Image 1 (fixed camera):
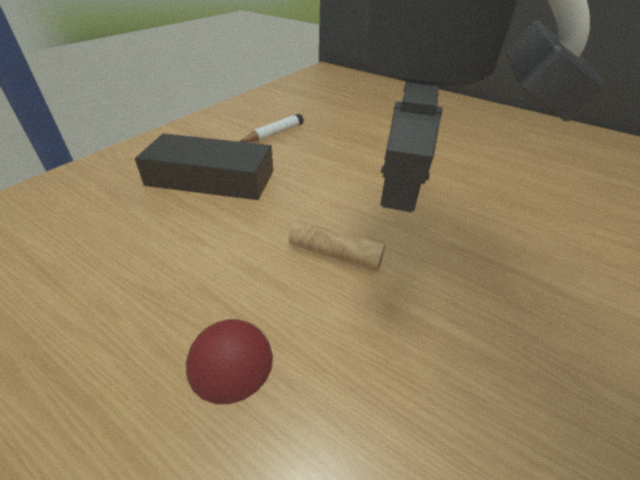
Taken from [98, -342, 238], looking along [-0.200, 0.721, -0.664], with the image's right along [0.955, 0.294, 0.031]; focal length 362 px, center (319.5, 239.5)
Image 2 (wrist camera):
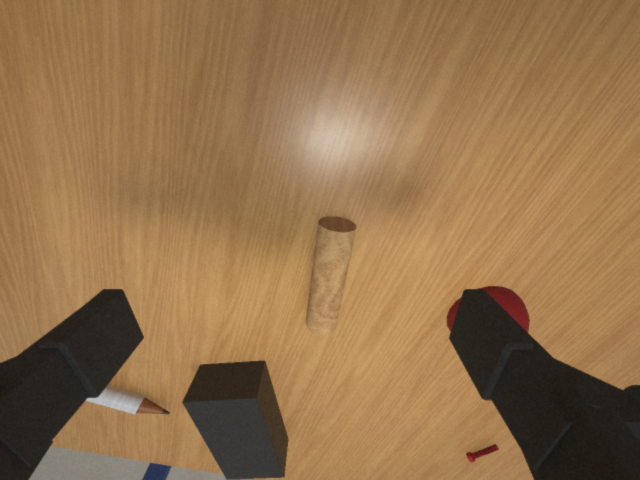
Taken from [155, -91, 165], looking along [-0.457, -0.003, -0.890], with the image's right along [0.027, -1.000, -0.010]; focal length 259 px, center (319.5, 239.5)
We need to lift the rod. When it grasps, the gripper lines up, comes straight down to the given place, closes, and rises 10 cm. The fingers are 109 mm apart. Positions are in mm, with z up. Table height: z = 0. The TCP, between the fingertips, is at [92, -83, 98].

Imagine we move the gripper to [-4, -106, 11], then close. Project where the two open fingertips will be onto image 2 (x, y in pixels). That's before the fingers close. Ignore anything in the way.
[268, 328] and [402, 328]

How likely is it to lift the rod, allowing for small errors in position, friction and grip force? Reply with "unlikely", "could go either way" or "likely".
likely
